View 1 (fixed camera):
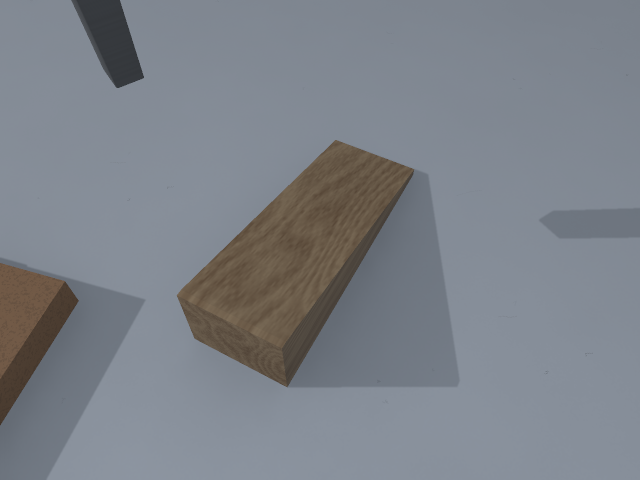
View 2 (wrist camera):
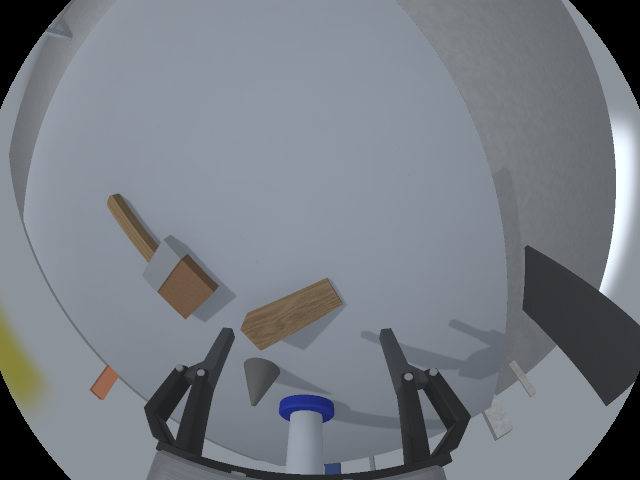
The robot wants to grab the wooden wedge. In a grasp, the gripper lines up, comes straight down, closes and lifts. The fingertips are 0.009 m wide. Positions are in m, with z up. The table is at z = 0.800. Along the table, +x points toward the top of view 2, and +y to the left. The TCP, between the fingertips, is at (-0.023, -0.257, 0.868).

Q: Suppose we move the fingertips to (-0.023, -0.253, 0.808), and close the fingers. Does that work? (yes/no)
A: no
